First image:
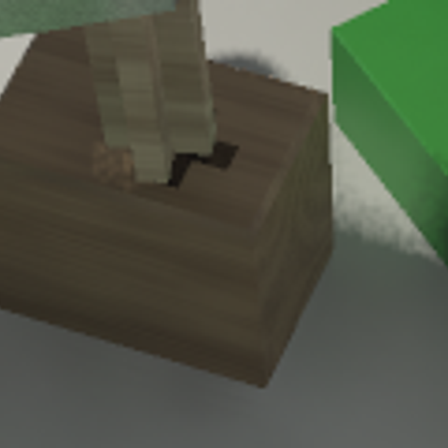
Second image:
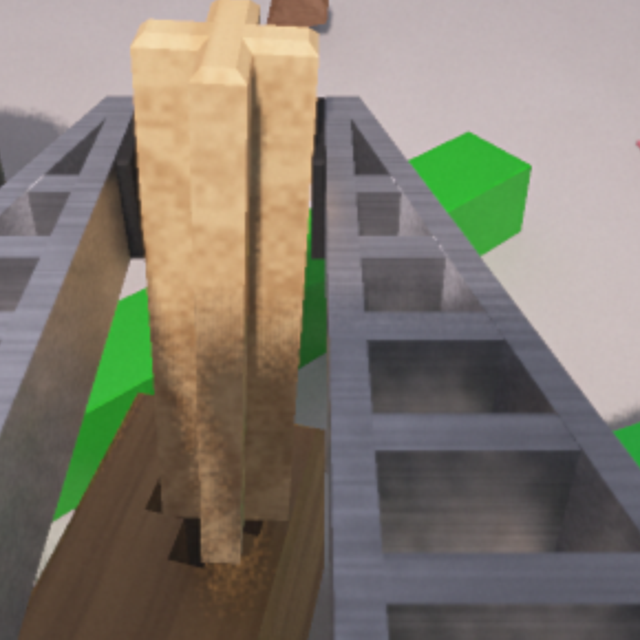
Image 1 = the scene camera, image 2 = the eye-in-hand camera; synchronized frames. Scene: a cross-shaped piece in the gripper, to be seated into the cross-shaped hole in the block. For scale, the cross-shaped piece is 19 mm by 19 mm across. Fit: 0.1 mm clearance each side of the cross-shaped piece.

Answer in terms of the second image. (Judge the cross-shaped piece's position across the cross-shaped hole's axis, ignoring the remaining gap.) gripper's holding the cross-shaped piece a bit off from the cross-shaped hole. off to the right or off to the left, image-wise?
to the right

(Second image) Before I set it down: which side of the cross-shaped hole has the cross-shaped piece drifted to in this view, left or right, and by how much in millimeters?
Right, 3 millimeters

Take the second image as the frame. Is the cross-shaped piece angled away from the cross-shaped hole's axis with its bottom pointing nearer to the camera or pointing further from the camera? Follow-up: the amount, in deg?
further, 1.2 deg

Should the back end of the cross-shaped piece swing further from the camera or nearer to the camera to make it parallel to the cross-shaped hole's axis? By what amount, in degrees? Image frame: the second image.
further, 1.2 deg

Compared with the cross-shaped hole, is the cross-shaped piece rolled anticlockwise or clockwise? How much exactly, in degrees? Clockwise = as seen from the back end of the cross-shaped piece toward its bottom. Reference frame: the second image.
anticlockwise, 13.3 deg

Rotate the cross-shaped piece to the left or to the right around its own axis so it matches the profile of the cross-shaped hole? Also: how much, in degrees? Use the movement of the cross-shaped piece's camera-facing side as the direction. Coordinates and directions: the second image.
left, 13.3 deg

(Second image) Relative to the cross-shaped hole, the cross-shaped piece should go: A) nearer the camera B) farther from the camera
B

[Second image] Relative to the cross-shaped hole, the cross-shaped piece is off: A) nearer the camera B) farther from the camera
A

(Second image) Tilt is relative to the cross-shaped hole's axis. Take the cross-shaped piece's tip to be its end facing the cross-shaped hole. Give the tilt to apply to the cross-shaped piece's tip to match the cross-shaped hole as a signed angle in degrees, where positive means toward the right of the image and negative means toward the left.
+3.1°

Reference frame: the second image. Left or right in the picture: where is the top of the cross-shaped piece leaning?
Right
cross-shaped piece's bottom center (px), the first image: (161, 142)
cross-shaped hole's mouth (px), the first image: (183, 144)
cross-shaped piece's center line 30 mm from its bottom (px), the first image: (143, 28)
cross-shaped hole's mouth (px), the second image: (207, 506)
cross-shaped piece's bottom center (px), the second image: (227, 505)
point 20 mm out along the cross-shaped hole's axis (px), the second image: (198, 423)
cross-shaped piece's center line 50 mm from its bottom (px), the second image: (227, 261)
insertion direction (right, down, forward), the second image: [0.00, 0.87, 0.50]
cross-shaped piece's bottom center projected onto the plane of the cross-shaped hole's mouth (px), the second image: (229, 523)
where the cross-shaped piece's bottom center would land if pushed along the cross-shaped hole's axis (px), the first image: (164, 159)

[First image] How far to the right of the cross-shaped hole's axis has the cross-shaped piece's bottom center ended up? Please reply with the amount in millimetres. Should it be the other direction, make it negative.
-4

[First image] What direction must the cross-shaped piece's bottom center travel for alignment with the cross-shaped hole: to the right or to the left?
right
